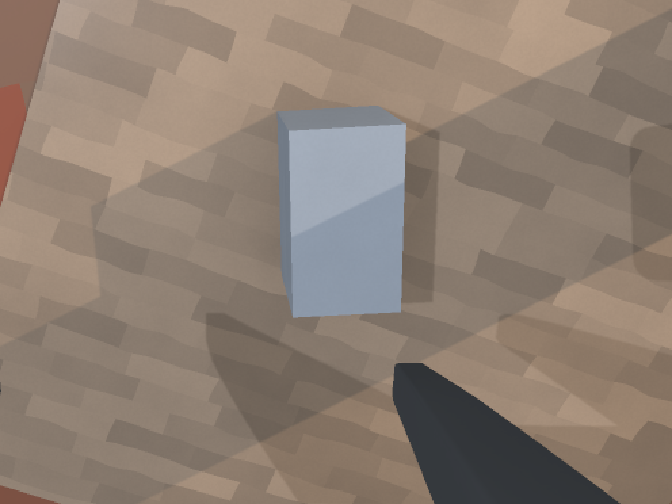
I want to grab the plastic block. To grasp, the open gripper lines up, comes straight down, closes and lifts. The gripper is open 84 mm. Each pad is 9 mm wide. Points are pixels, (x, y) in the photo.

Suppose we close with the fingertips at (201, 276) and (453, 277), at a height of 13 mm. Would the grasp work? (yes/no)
yes
